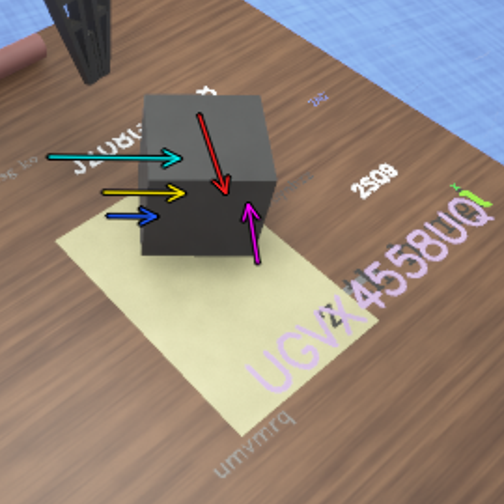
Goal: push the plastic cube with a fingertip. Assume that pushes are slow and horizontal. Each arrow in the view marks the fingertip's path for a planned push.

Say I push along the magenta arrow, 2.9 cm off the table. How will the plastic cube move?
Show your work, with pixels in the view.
The push goes from [257, 262] to [248, 204].
In the view, it goes mostly up.
The center of mass is at [199, 176].
The push's line passes right of the center of mass.
Pushing up, right of the center of mass, turns it counterclockwise.
Answer: It slides, and turns counterclockwise by about 25° (seen from above).
